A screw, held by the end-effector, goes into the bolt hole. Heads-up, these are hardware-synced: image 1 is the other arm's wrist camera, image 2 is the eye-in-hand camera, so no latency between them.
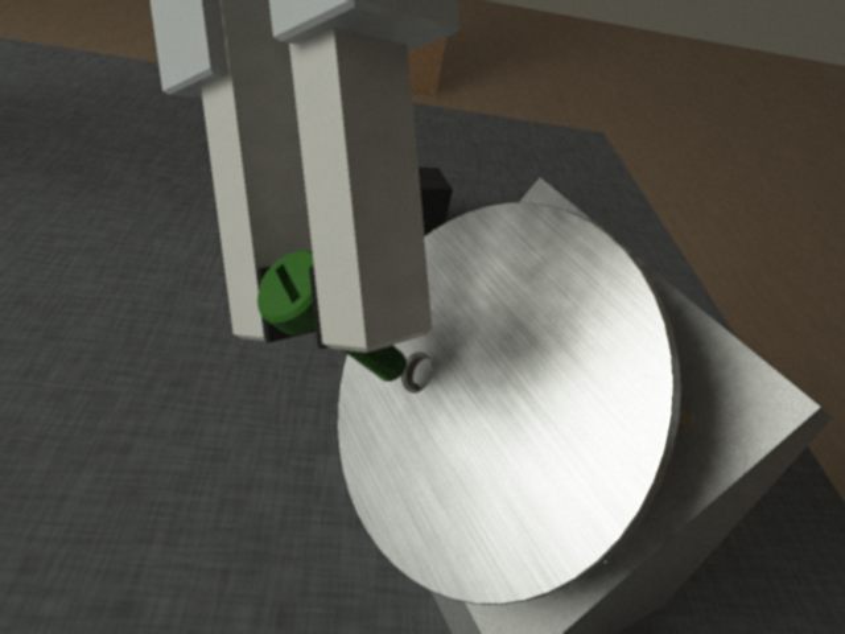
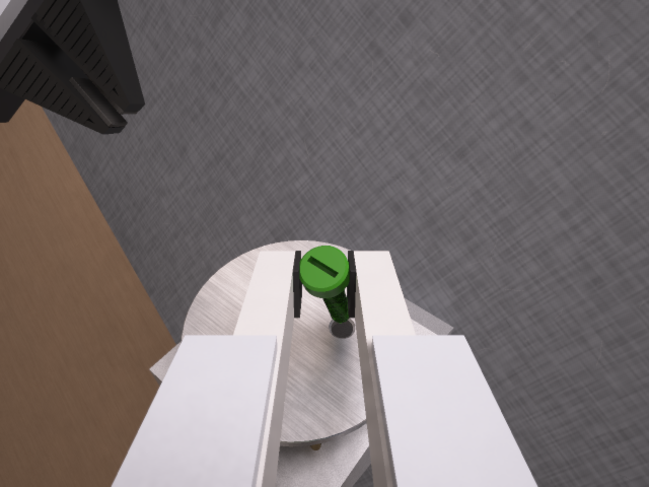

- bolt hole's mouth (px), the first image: (416, 372)
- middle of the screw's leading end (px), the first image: (392, 366)
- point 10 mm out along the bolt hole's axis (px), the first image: (394, 365)
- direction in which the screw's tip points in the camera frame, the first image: [0.45, 0.47, 0.76]
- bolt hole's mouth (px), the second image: (342, 327)
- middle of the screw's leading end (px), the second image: (340, 313)
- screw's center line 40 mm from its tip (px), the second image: (326, 276)
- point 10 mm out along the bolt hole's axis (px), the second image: (342, 315)
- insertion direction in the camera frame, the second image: [0.00, 0.67, 0.74]
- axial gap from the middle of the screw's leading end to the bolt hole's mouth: 11.4 mm
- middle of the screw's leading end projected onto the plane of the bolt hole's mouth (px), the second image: (340, 326)
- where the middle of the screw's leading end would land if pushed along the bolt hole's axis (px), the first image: (418, 373)

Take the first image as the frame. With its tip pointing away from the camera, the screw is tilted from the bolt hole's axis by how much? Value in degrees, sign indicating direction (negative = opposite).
9

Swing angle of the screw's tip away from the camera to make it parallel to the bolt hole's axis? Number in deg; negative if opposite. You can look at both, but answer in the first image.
-9

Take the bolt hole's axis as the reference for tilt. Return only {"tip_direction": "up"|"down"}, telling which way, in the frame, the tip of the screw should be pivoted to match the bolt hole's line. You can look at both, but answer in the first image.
{"tip_direction": "up"}

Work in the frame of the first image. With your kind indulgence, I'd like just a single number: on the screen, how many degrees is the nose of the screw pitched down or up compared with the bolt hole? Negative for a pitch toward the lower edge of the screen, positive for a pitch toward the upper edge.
-14°

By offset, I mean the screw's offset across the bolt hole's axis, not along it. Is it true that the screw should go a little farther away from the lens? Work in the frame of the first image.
Yes

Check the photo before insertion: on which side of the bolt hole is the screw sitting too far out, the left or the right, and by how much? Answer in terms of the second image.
The left, 0.9 mm

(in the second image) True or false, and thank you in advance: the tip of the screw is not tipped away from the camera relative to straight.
False

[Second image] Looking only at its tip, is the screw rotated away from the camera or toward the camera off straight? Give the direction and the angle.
Away from the camera, 13°
